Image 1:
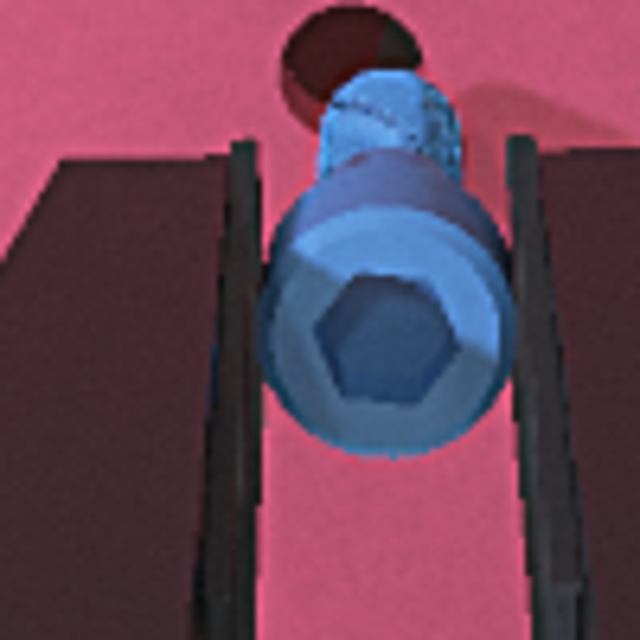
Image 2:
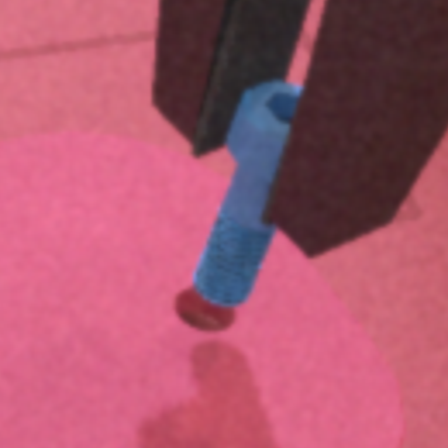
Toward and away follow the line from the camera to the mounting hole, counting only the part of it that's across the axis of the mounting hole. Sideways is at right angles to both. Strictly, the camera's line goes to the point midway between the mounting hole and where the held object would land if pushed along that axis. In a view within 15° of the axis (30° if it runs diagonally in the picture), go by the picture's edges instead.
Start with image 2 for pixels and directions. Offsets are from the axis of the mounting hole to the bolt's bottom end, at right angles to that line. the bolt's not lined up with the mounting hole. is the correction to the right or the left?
to the left
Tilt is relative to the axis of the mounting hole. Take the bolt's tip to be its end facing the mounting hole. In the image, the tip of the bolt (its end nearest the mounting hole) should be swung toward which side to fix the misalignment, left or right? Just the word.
right
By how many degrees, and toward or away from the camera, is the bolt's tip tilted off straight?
5 degrees, toward the camera.
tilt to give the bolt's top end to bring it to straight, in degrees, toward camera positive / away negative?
+5°
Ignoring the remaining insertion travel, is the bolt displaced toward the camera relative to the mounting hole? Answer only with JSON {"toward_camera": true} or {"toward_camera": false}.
{"toward_camera": true}
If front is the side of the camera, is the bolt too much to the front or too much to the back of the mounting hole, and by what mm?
Too much to the front, 1.6 mm.
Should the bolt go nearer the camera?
No
